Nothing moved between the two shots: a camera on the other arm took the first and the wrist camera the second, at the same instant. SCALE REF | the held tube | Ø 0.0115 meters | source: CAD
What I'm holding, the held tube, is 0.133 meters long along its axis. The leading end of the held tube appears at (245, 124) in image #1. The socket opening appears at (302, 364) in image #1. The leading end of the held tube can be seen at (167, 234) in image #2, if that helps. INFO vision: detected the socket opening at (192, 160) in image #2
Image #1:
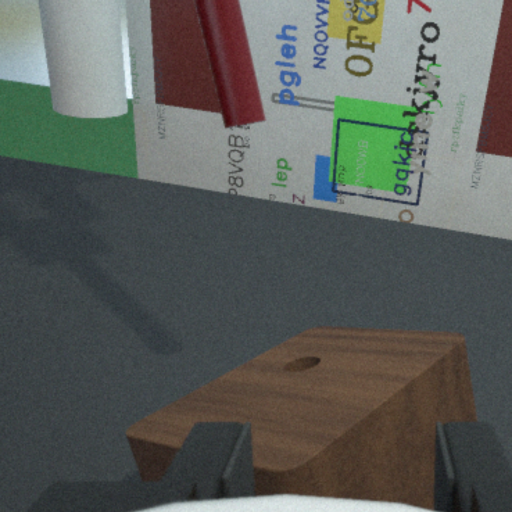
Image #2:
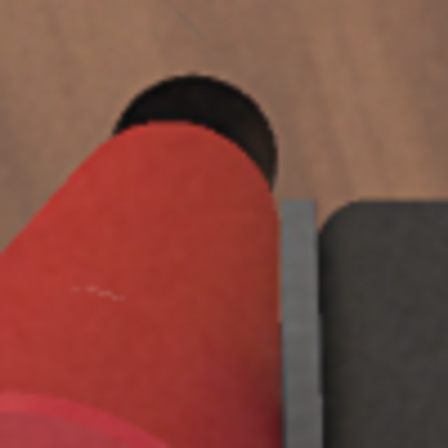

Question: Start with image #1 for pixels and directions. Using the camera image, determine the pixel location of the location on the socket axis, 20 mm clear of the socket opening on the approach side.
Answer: (287, 302)
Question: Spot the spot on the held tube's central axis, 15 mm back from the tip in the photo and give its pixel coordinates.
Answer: (232, 67)
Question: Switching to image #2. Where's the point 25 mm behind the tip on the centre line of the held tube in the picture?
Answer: (154, 271)
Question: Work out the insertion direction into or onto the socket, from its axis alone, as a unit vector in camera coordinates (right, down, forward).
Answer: [0.00, 0.08, 1.00]
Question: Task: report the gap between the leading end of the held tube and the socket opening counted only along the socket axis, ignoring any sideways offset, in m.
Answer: 0.0720
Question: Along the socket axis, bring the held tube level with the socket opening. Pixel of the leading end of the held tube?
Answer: (192, 161)
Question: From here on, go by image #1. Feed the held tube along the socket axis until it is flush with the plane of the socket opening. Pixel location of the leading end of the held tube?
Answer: (302, 364)
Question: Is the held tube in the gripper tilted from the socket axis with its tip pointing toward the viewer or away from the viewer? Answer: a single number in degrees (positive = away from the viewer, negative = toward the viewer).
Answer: 0
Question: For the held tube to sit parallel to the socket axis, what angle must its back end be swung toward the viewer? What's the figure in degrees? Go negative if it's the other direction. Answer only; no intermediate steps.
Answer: 0
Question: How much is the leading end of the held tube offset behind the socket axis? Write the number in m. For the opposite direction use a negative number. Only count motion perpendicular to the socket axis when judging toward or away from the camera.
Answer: 0.0000
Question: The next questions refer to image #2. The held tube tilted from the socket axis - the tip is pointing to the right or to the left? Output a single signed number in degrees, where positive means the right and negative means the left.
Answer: 0
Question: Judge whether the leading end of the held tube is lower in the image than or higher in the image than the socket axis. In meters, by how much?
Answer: 0.0000 m
